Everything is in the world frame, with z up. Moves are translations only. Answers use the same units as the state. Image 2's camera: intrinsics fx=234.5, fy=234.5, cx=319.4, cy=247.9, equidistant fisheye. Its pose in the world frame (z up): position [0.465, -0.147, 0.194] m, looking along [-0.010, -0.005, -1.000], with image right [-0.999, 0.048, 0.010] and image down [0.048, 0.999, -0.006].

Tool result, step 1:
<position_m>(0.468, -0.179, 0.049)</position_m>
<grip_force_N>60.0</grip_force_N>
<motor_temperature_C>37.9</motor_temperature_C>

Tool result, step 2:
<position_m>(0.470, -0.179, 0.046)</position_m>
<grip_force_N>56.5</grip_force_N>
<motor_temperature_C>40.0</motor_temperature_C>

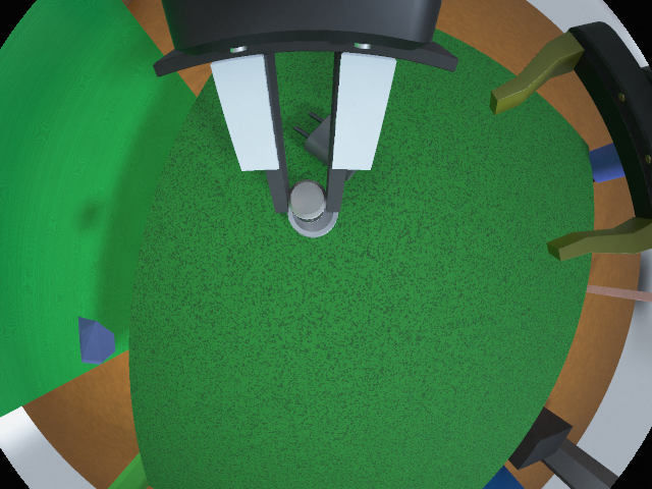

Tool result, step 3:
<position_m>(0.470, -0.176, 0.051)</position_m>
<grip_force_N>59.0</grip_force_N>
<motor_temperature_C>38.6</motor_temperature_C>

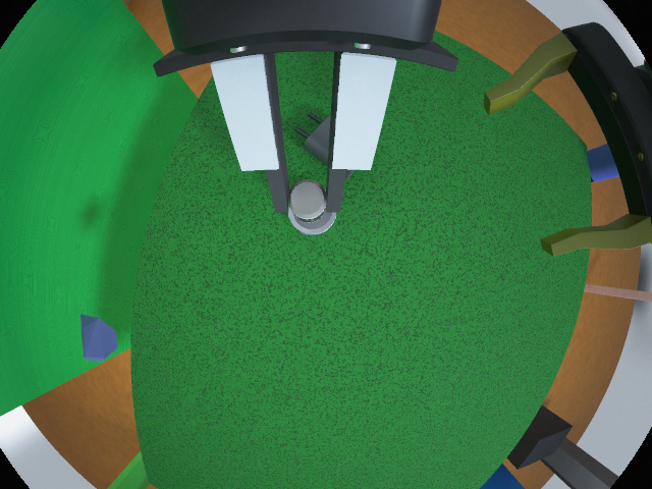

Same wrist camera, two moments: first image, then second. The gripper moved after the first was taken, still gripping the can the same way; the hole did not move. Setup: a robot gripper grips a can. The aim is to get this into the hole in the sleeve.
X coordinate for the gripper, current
0.470

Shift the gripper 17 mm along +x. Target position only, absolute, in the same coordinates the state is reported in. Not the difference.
(0.487, -0.176, 0.051)

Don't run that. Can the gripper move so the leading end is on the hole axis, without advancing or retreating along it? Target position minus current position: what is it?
(-0.002, 0.000, 0.000)
